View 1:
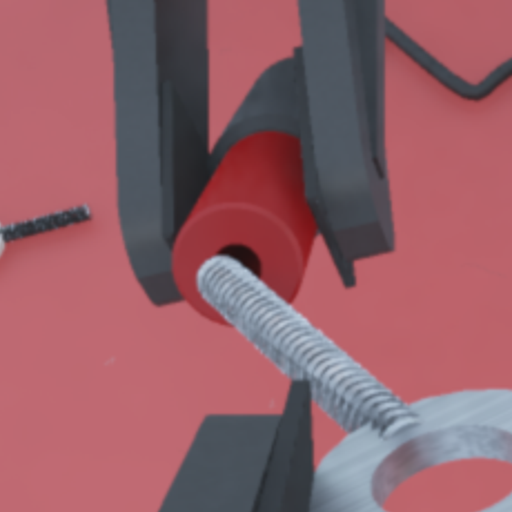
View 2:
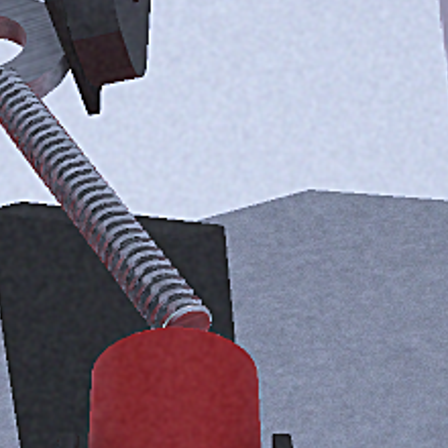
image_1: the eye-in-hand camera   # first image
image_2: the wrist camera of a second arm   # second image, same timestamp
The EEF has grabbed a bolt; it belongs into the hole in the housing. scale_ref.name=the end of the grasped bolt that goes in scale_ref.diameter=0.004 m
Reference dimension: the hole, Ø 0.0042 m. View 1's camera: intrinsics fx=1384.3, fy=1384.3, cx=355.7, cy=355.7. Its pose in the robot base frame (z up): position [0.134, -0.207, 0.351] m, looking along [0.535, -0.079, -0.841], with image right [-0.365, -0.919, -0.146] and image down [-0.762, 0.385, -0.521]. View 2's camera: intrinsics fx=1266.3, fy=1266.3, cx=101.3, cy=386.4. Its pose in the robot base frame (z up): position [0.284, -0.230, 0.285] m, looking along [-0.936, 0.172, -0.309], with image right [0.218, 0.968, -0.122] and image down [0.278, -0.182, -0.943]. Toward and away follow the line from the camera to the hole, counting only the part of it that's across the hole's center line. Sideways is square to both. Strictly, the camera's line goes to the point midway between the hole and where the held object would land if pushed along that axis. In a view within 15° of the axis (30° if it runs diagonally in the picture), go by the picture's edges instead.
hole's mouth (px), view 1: [237, 267]
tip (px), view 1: [218, 278]
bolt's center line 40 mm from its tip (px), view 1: [456, 490]
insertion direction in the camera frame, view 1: [0.06, -0.39, 0.92]
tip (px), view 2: [188, 330]
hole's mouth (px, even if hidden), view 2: [174, 374]
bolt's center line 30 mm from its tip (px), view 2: [18, 109]
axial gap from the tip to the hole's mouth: 3.4 mm
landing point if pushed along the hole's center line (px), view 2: [188, 370]
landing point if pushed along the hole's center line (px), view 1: [224, 264]

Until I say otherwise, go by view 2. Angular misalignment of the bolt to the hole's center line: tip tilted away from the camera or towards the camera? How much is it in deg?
towards, 8°

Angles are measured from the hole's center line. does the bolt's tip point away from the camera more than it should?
no

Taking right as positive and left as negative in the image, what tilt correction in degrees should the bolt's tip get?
-28°

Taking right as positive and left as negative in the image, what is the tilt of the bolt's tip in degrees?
28°

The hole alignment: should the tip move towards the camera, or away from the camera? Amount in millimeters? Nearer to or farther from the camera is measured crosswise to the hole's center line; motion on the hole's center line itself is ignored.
away, 0.5 mm

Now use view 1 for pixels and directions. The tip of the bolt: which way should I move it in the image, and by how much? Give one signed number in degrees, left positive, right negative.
-26°

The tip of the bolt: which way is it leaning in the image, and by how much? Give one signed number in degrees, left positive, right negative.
26°
